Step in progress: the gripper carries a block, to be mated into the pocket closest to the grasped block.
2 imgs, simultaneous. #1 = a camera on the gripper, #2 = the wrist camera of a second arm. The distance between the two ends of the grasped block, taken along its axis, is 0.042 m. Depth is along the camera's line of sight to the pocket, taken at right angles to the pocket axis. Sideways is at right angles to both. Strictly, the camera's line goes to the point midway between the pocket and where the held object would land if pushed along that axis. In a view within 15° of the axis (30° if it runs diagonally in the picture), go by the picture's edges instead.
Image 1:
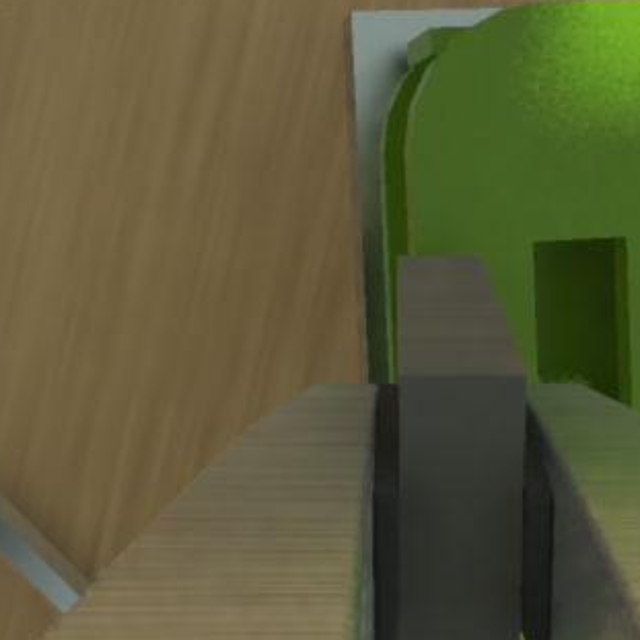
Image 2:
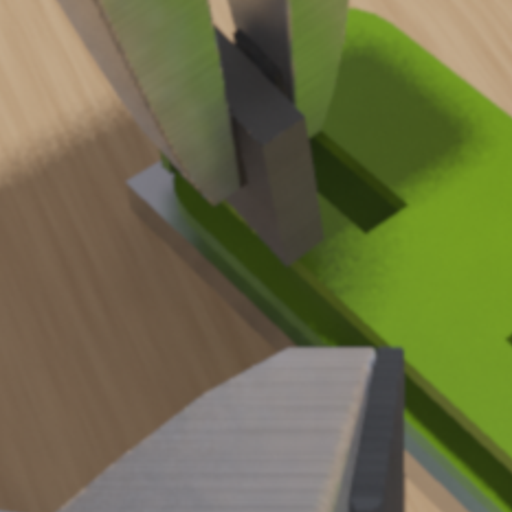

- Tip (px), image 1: (438, 376)
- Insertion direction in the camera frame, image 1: [-0.17, -0.06, 0.98]
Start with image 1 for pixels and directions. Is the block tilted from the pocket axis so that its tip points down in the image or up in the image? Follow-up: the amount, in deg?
Up, 11°
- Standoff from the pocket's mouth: 5 mm
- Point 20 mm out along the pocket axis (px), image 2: (337, 104)
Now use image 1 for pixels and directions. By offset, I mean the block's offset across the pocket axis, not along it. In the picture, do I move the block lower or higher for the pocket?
Move it higher in the picture.
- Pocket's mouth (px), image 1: (584, 365)
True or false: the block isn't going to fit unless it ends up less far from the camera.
False
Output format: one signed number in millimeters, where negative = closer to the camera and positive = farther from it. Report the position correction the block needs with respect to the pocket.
15
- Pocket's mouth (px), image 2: (338, 176)
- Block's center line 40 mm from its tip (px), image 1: (458, 542)
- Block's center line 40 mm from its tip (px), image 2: (235, 87)
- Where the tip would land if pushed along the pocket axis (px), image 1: (429, 369)
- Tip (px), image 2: (261, 205)
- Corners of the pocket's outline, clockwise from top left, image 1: (532, 241), (626, 236), (634, 485), (542, 493)
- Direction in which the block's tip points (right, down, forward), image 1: [0.00, -0.18, 0.98]
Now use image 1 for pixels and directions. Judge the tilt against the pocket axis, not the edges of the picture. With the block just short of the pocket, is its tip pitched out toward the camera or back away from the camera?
Back away from the camera
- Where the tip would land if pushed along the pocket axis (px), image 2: (262, 221)
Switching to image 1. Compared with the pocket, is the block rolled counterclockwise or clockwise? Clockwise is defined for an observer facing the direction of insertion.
Clockwise
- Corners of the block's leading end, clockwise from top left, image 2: (200, 172), (237, 146), (324, 239), (287, 267)
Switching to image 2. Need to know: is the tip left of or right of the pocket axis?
Left
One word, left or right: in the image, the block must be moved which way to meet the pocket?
right
